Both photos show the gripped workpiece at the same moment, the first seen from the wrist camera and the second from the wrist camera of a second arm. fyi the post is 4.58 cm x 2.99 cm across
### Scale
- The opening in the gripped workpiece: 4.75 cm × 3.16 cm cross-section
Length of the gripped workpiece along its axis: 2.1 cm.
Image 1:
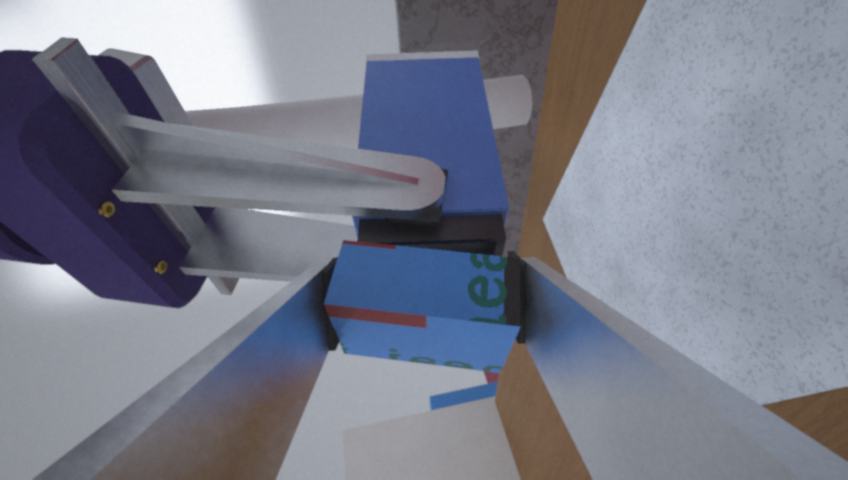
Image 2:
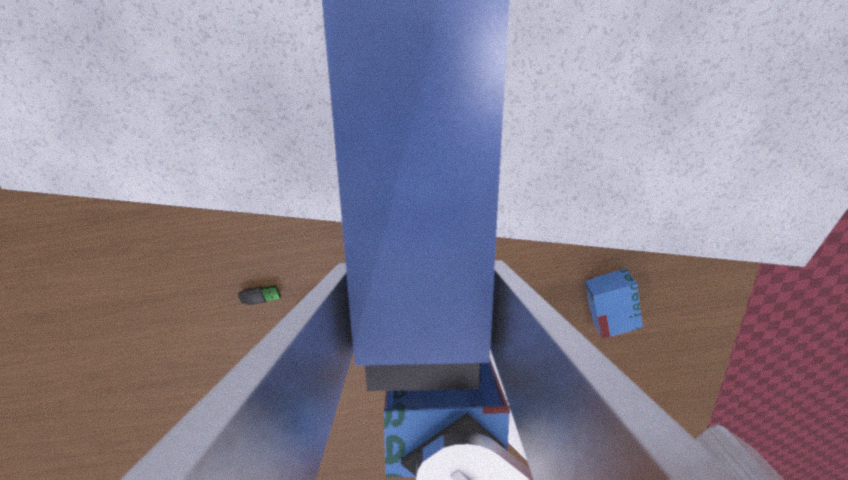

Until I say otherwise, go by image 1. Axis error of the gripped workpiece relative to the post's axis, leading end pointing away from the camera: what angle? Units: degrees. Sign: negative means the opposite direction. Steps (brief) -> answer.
If it were straight, the gripped workpiece would be seen about 58° from end-on
It's seen about 59° from end-on
Its rear end leans 59 - 58 = 1° farther from the camera, so its leading end points closer to the camera
Answer: -1

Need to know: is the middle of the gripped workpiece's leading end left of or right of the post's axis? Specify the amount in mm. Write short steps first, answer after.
Leading end at (429, 279), post at (432, 267)
Gap along the axis ≈ 8.2 mm
Pushed straight on, it lands at (428, 258)
Its miss has a component of 3.2 px left
Scale that way ≈ 3.04 px/mm
Offset = 3.2 / 3.04 = 1.1 mm
Answer: 1.1 mm left

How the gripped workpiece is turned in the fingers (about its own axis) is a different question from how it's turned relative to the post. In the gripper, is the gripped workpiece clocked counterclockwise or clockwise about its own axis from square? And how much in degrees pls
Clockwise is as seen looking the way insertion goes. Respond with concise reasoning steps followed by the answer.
Across its leading end, its midline runs from (351, 271) to (509, 288)
Square in the fingers, that would run from (351, 272) to (509, 287)
So it's rolled about 1° clockwise
Answer: 1° clockwise

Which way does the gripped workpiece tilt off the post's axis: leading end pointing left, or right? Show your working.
Leading end at (429, 279)
20 mm back along its center line: (421, 339)
If it were straight, that would be at (432, 339)
The difference has a component of 11.0 px left
At about 3.53 px/mm, that's 11.0 / 3.53 = 3.1 mm
Its rear end leans asin(3.1 / 20) = 9° that way, so its leading end points right
Answer: right

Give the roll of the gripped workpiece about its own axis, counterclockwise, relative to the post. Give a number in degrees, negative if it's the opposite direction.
-1

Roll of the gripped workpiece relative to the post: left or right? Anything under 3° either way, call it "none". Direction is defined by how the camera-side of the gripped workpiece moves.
none

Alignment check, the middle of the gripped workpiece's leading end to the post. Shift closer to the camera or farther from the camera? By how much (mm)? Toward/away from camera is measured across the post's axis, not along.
5.8 mm farther
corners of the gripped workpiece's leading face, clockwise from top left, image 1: (343, 239), (519, 257), (501, 313), (357, 296)
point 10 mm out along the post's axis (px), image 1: (433, 293)
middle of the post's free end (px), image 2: (421, 339)
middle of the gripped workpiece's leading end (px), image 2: (440, 362)
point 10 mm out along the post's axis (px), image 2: (422, 365)
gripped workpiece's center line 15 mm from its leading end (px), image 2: (439, 403)
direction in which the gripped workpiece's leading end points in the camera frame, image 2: [0.00, -0.97, -0.22]
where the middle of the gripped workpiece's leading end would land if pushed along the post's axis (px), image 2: (440, 341)
